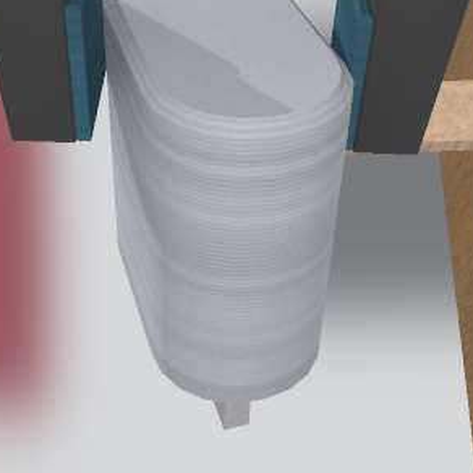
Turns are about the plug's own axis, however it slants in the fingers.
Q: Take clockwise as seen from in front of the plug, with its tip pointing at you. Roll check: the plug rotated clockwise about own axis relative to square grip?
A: Yes

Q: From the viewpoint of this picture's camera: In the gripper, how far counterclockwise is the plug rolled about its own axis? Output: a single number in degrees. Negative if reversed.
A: 18

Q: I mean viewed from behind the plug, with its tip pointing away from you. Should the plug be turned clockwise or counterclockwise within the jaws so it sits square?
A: Clockwise

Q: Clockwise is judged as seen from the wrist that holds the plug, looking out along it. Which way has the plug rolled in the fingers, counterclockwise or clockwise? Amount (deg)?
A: Counterclockwise, 18°

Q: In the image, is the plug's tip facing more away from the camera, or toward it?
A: Away
